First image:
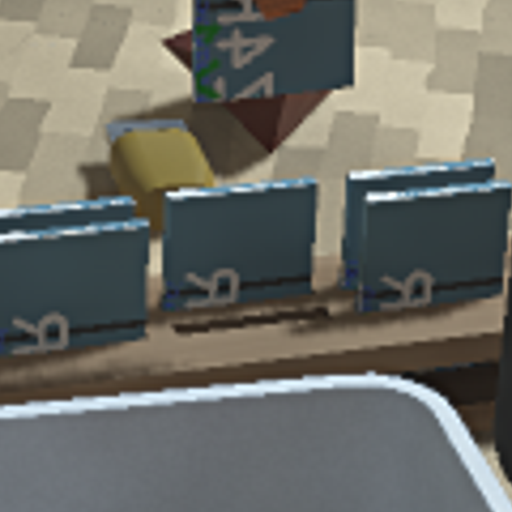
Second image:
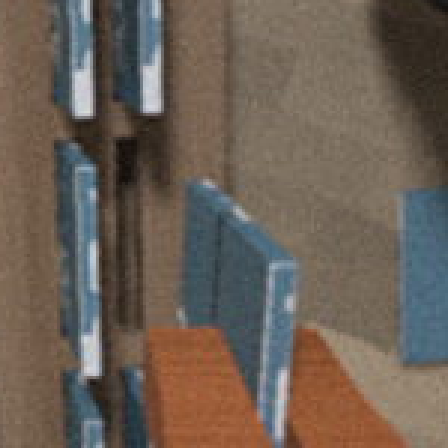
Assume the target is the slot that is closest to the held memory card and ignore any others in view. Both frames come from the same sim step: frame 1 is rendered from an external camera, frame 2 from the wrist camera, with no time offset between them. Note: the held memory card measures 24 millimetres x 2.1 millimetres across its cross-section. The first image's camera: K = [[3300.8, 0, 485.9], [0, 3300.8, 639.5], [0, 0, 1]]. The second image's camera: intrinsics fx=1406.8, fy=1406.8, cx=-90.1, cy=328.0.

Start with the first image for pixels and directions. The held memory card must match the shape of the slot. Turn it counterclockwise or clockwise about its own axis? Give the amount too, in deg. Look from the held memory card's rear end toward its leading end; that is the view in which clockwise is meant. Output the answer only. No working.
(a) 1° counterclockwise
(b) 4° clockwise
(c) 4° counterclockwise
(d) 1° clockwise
c

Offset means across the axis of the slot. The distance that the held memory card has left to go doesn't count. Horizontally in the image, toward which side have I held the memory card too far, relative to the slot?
The right.

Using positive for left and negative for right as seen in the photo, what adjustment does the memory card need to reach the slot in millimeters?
+1.2 mm

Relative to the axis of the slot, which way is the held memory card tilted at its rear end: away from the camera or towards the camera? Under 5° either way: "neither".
neither
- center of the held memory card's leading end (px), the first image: (273, 92)
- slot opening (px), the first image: (252, 321)
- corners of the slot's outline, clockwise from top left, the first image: (170, 325), (325, 306), (332, 316), (177, 335)
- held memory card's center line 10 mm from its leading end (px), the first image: (274, 30)
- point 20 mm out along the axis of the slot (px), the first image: (258, 205)
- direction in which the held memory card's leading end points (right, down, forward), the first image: [-0.05, 0.81, 0.59]
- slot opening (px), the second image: (129, 237)
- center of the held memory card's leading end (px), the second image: (189, 300)
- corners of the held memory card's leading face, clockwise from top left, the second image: (185, 179), (207, 179), (192, 415), (171, 415)
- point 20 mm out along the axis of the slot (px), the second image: (156, 272)
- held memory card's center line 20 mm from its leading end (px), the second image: (236, 366)
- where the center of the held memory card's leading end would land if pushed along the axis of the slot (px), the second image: (130, 226)
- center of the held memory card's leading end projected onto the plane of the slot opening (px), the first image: (260, 320)

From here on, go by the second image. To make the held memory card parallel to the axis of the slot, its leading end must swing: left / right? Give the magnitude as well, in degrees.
0°
